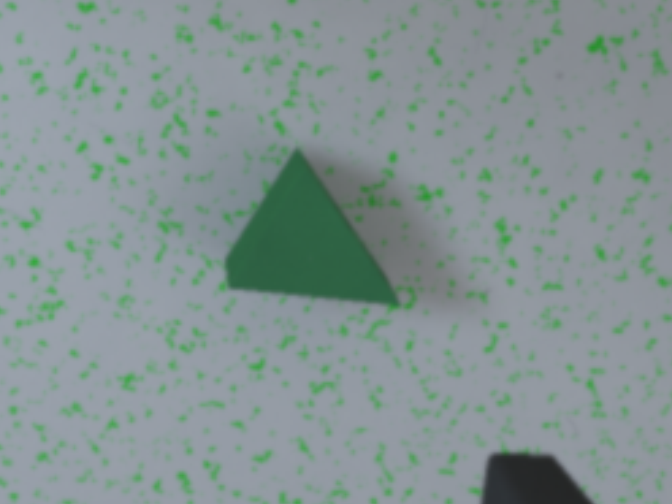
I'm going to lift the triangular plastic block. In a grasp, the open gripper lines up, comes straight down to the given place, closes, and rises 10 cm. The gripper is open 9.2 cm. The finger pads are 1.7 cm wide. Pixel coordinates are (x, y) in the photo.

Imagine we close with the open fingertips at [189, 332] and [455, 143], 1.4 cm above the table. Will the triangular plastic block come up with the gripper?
Yes.
